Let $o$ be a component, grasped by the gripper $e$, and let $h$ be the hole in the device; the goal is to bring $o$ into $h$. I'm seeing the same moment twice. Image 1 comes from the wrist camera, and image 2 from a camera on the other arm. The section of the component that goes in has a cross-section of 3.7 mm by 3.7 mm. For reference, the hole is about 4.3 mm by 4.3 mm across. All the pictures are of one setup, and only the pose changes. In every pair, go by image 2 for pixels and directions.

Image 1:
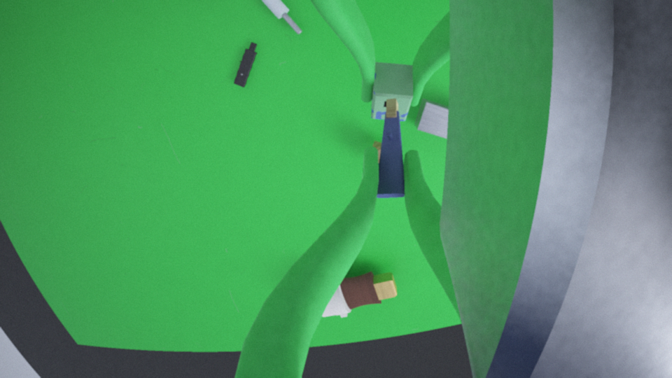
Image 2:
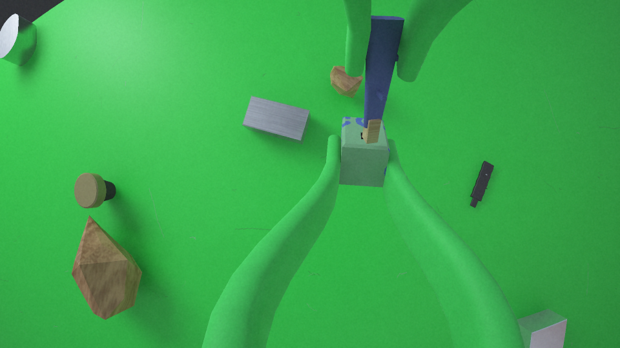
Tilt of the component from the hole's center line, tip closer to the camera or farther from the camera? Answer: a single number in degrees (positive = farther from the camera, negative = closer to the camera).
+5
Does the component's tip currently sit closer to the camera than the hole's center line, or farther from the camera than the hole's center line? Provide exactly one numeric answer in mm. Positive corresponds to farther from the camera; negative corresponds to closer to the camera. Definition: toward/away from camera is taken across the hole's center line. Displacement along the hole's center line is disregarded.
-7.7
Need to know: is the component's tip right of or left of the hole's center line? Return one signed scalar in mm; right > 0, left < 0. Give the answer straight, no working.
+0.8

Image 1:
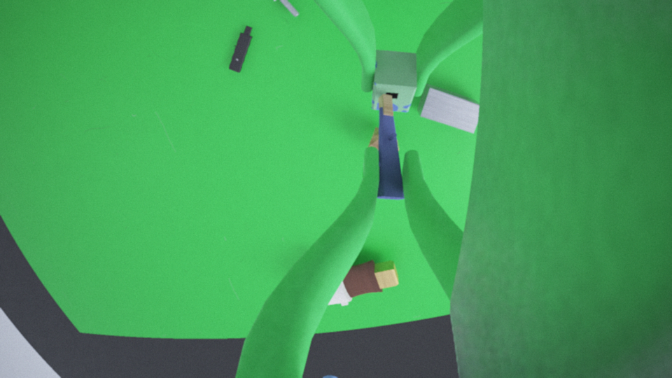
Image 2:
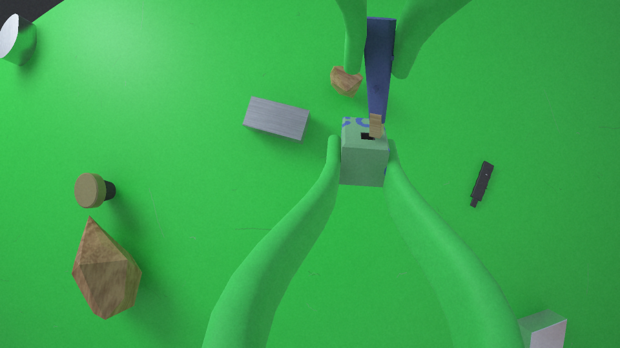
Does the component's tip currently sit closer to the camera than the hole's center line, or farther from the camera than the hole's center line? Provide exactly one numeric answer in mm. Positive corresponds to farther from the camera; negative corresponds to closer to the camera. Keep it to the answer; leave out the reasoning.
-1.1
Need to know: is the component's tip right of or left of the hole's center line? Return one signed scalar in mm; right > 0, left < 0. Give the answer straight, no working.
+2.8

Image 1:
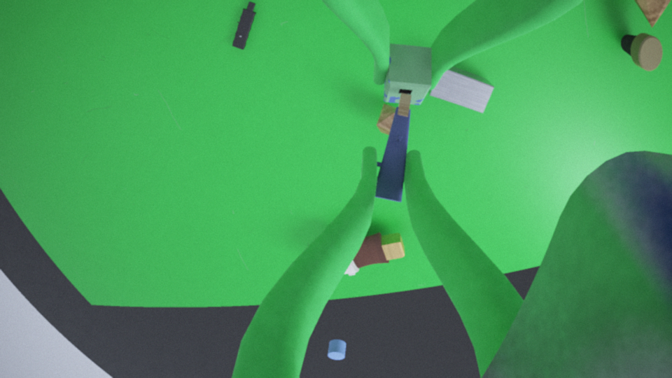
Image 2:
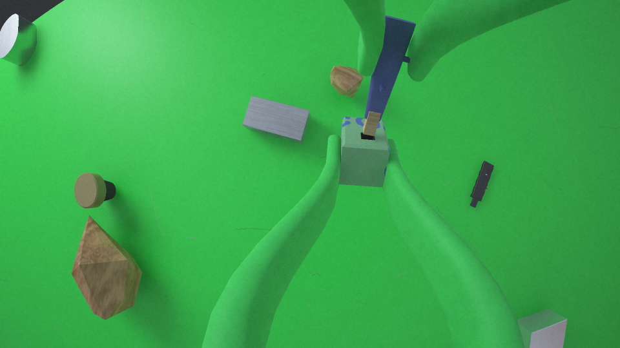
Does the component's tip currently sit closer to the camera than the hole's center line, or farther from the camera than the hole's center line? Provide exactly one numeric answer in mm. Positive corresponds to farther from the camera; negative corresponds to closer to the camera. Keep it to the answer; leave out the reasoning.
-1.0

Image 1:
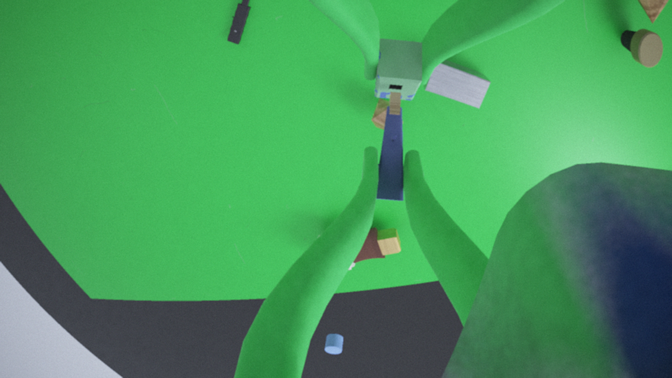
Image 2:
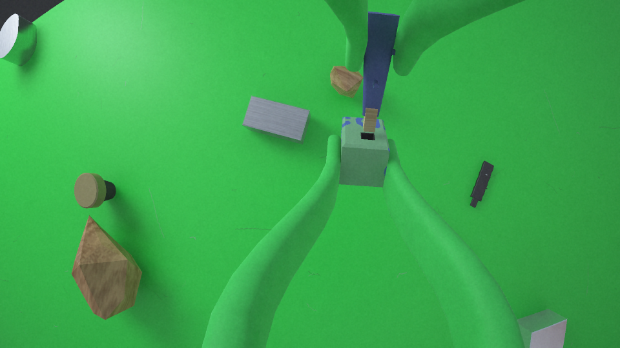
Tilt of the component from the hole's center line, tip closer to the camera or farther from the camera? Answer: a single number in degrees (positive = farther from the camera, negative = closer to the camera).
0
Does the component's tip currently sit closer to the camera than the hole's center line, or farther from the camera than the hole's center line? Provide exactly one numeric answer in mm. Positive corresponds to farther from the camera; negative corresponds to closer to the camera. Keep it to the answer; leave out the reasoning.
0.0
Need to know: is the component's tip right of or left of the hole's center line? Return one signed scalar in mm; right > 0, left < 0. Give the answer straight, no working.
0.0

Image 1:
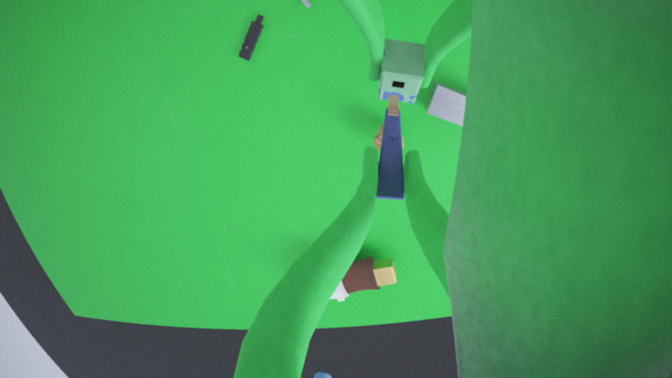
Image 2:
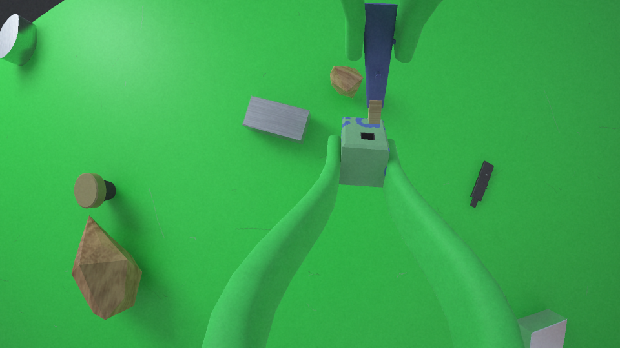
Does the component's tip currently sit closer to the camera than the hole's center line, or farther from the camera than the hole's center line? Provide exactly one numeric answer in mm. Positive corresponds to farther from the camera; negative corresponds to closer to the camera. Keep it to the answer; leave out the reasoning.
+0.6
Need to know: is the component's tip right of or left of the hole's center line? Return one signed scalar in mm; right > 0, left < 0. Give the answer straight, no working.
+1.4

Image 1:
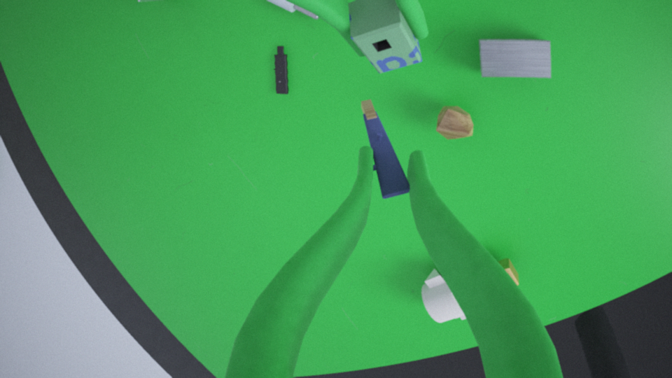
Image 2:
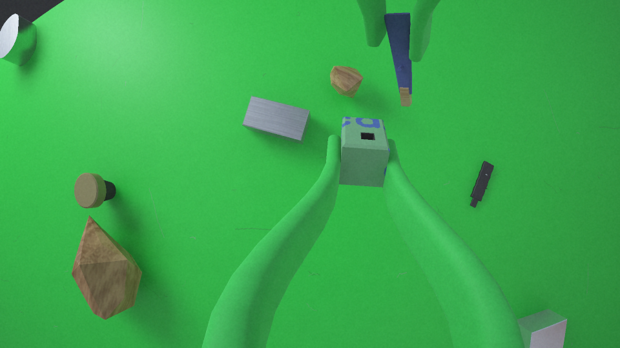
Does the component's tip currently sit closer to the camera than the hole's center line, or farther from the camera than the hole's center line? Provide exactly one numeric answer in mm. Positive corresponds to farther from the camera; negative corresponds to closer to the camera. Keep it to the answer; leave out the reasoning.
+31.1
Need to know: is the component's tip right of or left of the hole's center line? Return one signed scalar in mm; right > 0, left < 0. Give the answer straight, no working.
+12.3
